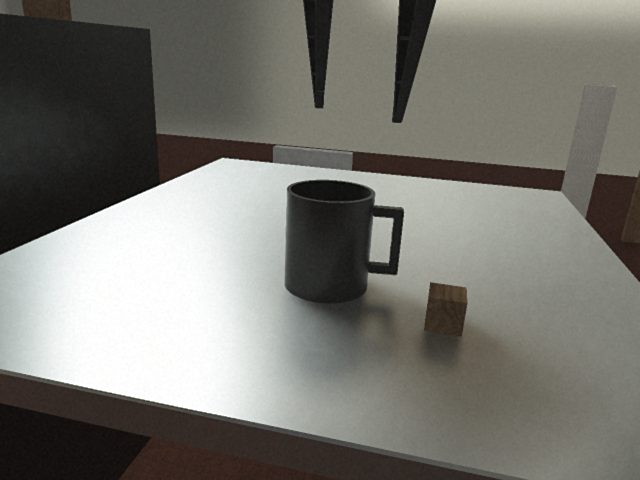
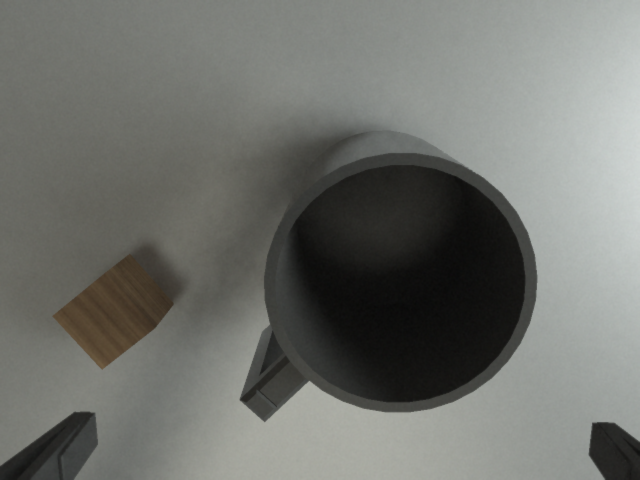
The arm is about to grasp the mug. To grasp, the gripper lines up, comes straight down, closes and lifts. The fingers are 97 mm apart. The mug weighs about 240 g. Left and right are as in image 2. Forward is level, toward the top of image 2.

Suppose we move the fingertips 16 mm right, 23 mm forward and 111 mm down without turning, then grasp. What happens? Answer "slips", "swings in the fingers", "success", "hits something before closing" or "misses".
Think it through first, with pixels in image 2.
Open fingertips: (250, 209) and (522, 212)
Their height above the table: 55 mm
Way in: clear.
The fingers overlap it by 41 mm from their tips.
Width at the pads: 76 mm
Once gripped, the pads press on it about 20° from head-on.
Weight: about 240 g
Center of mass: (376, 255), 21 mm horizontally from the middle of where it's gripped
The pads can hold that.
Answer: success

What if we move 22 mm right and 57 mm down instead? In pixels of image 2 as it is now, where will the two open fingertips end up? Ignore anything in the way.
(248, 324) and (592, 329)

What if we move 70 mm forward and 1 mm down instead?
(65, 62) and (629, 62)

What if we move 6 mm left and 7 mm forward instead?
(66, 397) and (563, 406)

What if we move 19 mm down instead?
(129, 384) and (557, 391)
